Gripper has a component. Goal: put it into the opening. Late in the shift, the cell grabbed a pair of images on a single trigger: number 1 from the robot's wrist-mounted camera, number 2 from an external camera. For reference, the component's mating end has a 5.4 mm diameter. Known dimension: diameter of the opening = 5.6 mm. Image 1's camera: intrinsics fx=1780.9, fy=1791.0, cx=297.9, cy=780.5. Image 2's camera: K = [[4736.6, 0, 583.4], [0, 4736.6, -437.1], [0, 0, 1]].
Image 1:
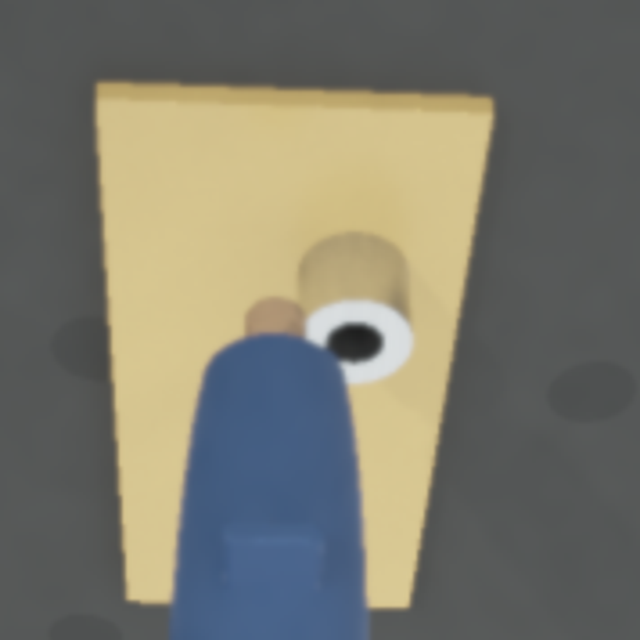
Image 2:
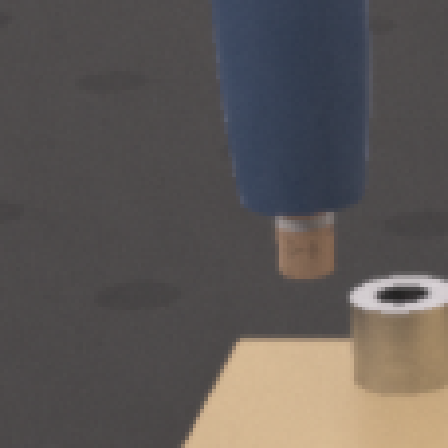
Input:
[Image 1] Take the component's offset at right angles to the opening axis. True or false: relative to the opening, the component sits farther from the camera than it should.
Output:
False

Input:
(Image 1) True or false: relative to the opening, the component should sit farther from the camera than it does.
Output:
True

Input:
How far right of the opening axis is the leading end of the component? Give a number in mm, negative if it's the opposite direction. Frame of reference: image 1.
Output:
-7

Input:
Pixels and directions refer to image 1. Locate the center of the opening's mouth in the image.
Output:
(354, 343)

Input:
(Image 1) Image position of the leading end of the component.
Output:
(276, 318)

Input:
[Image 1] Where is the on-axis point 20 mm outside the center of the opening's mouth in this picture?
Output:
(358, 518)

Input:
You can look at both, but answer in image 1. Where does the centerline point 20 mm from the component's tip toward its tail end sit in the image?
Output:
(271, 502)

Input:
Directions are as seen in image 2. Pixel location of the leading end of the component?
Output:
(307, 270)

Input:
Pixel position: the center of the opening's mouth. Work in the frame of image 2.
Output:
(402, 294)

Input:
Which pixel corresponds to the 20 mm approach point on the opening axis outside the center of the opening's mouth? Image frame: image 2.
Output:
(393, 100)

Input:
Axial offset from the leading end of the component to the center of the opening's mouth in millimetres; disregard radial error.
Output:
5 mm

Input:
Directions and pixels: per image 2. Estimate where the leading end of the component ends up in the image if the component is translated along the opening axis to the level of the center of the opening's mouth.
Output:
(310, 320)

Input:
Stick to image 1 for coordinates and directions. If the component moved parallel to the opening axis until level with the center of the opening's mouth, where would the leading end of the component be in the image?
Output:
(276, 275)
